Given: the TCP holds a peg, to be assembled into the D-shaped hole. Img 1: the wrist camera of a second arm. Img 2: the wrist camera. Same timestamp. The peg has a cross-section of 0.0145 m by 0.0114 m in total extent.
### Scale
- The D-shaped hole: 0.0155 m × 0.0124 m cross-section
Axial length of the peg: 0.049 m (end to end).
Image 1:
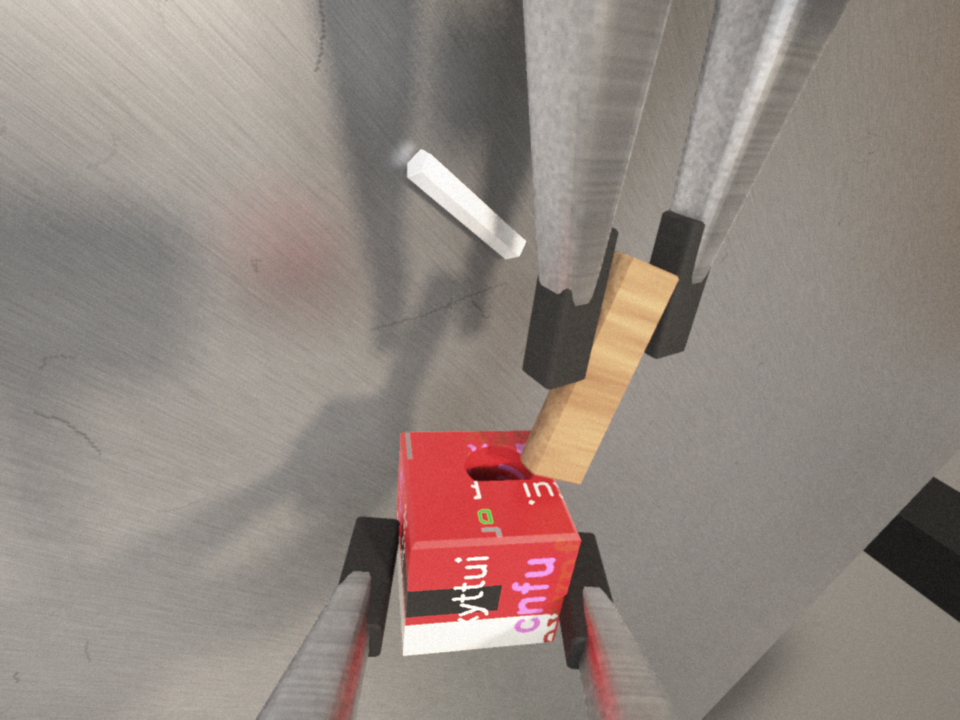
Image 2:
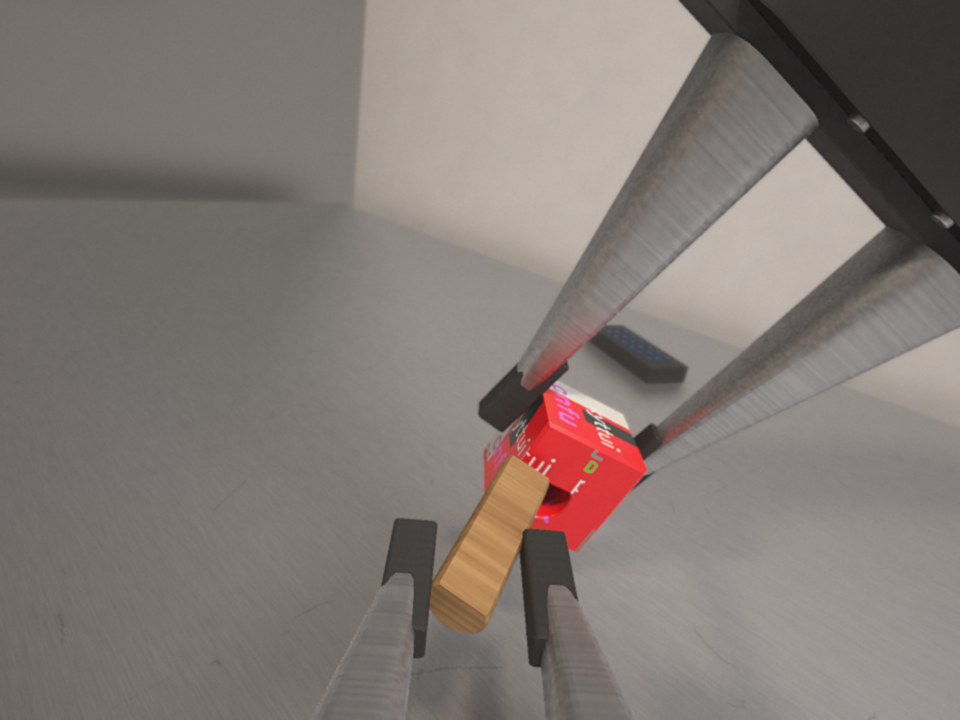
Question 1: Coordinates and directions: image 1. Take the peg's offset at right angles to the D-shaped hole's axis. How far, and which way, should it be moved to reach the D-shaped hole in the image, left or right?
11.3 mm left
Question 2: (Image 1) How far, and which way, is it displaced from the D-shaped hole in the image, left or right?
11.3 mm right
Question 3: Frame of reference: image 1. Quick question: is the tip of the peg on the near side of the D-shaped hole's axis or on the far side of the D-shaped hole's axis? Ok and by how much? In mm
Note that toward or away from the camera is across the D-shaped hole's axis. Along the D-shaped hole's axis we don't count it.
1.4 mm to the near side
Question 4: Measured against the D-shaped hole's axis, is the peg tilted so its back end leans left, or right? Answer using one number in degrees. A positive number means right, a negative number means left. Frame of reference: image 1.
13
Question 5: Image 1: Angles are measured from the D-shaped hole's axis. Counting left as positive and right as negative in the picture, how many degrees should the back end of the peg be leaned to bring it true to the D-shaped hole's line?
13°
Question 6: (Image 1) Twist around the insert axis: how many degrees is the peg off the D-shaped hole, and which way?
4°, counterclockwise
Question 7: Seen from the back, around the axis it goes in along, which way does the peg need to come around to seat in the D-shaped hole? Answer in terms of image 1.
Clockwise
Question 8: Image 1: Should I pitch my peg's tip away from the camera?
Yes.
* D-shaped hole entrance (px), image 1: (499, 465)
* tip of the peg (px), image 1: (549, 470)
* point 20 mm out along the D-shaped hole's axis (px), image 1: (510, 391)
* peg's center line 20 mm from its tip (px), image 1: (586, 390)
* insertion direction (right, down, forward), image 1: [-0.11, 0.88, 0.47]
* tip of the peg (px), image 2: (524, 475)
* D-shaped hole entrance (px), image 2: (544, 496)
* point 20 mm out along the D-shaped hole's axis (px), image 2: (551, 545)
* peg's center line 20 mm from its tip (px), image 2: (501, 520)
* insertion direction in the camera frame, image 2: [0.00, -0.41, 0.91]
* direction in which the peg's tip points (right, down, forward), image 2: [0.37, -0.39, 0.84]
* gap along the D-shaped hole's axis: 2.5 mm
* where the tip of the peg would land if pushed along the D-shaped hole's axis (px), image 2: (524, 469)
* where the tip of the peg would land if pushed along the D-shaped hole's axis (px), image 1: (547, 479)
